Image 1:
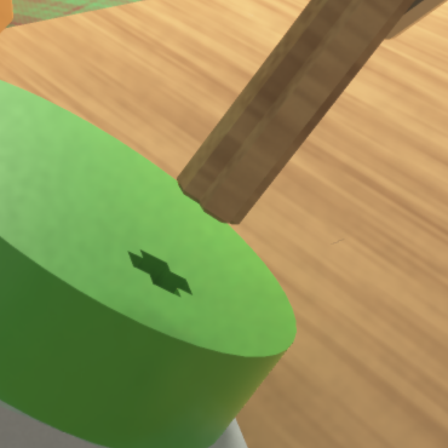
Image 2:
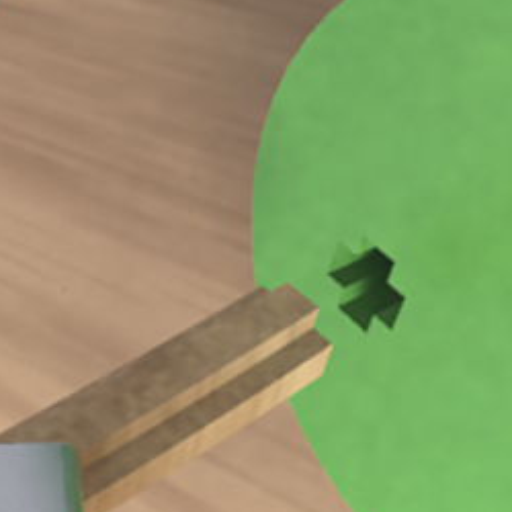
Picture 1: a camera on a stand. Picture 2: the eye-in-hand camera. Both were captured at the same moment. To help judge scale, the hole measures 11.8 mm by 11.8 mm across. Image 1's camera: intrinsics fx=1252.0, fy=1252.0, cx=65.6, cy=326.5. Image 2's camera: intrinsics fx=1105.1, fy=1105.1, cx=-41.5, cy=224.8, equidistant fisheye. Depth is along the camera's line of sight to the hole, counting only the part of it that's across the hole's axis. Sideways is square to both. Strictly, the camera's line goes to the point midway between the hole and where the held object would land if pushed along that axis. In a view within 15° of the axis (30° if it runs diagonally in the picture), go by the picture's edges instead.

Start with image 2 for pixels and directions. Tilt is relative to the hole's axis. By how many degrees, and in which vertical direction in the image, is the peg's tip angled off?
5.0° up

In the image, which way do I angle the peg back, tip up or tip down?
Tip down

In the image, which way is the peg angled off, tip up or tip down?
Tip up

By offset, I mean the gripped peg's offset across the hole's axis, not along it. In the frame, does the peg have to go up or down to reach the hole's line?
It has to go up in the frame.

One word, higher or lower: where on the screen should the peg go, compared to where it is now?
higher

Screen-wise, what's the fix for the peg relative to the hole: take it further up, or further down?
Take it further up on the screen.

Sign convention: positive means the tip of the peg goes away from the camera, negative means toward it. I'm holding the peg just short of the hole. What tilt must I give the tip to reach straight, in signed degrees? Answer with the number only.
2.1

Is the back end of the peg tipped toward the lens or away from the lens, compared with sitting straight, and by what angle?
Away from the lens, 2.1°

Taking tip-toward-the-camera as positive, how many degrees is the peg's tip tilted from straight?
2.1 degrees
